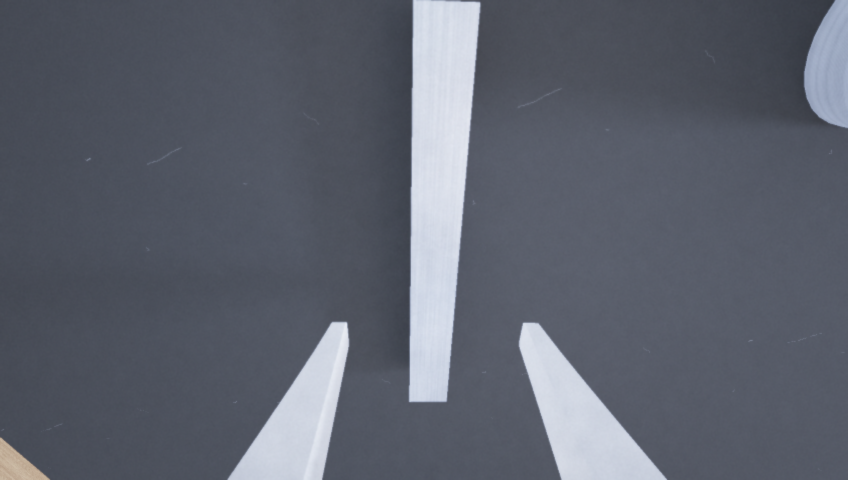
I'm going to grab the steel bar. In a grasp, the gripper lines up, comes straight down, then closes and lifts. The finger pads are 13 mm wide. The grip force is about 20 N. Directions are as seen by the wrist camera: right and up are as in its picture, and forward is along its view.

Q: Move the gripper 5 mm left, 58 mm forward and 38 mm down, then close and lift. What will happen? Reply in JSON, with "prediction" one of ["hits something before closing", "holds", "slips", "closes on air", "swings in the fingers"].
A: {"prediction": "swings in the fingers"}

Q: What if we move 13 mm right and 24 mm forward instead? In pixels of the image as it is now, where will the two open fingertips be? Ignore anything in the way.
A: (385, 319) and (534, 320)
